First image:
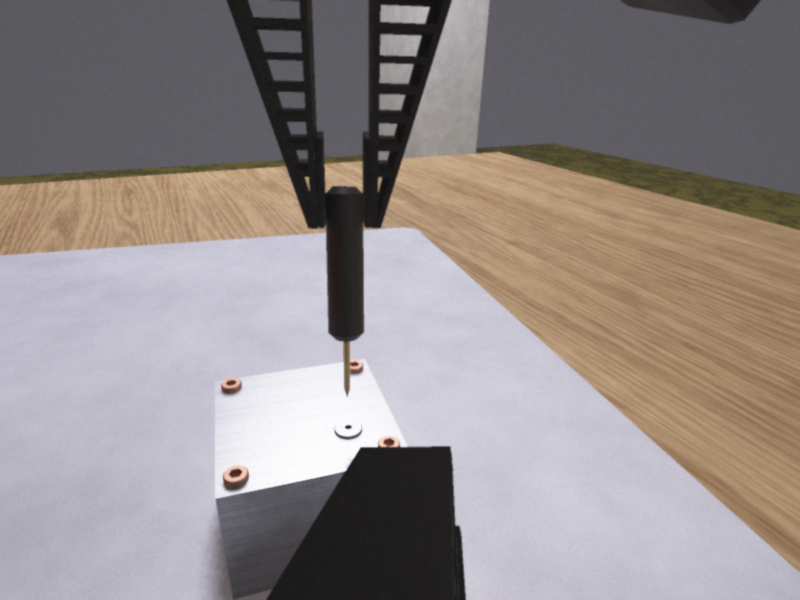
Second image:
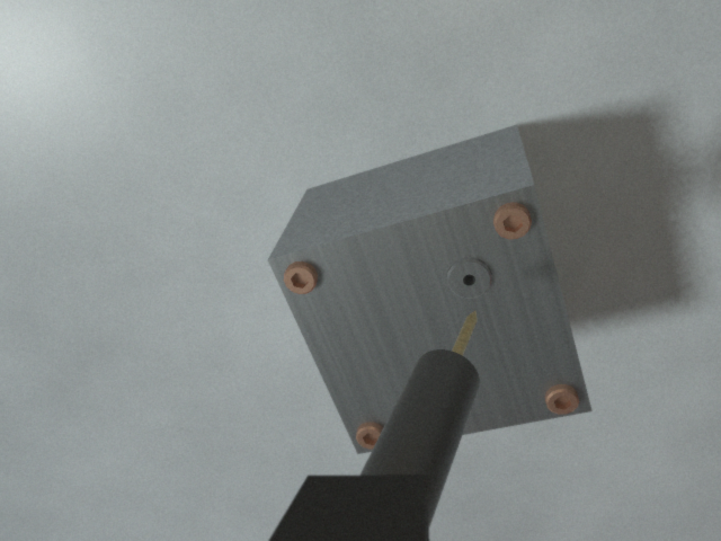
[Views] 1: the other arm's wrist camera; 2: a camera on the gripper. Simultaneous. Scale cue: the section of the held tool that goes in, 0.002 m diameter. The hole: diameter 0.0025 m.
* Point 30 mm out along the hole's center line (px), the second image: [472, 370]
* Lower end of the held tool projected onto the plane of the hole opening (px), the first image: [347, 429]
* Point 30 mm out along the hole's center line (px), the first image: [346, 343]
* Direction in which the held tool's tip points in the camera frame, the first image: [-0.01, 0.98, 0.20]
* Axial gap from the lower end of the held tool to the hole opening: 12 mm
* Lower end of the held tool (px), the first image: [347, 397]
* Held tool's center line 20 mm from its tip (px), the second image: [447, 375]
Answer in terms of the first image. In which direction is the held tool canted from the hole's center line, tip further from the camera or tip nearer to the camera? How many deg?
14° nearer
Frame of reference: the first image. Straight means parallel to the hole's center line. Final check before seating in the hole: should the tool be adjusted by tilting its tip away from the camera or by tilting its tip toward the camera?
It should be adjusted by tilting its tip 14° away from the camera.
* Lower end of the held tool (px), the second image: [475, 311]
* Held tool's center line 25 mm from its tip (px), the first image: [346, 316]
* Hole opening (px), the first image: [348, 427]
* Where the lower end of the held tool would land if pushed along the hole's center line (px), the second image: [473, 280]
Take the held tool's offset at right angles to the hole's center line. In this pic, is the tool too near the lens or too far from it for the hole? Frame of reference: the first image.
Too near
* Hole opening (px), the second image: [469, 280]
